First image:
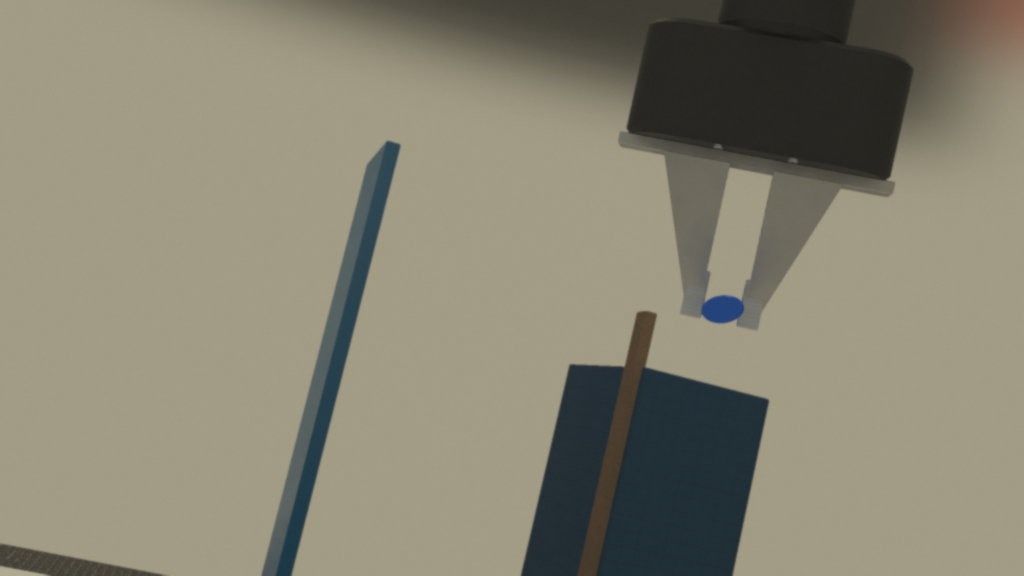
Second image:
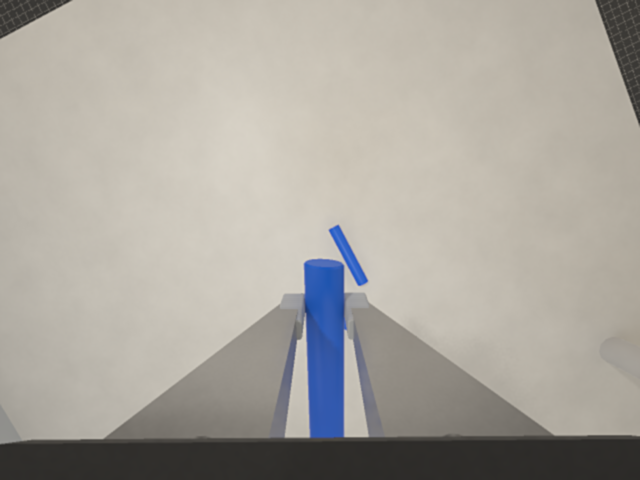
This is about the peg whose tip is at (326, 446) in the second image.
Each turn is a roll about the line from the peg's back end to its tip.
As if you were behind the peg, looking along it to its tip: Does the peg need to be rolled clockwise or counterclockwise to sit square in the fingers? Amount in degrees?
counterclockwise, 19 deg
